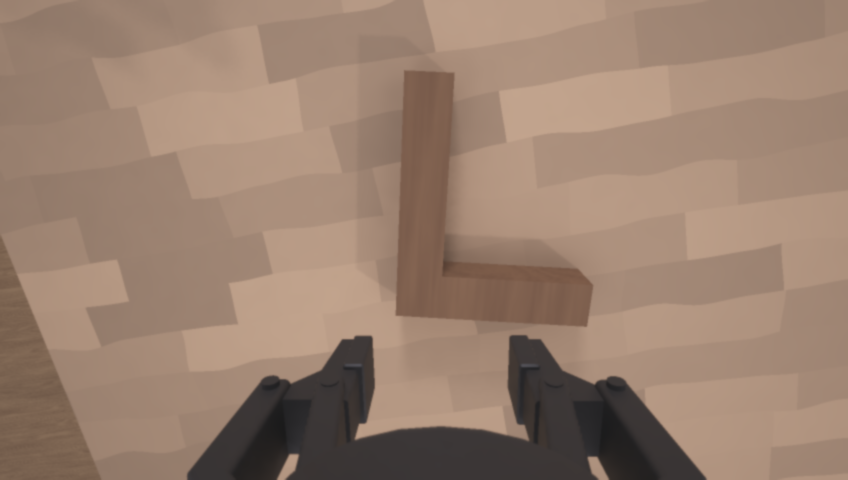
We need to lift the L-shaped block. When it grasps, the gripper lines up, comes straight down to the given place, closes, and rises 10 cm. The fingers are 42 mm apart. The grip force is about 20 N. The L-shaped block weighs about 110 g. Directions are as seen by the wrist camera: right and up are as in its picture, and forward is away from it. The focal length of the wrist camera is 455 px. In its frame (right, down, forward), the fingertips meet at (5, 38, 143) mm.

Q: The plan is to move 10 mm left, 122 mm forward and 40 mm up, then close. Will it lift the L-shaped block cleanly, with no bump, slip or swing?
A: Yes

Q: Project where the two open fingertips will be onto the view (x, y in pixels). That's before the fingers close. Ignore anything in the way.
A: (379, 237) and (451, 237)

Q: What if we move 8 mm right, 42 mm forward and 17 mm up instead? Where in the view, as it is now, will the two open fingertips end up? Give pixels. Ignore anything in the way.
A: (404, 292) and (507, 292)
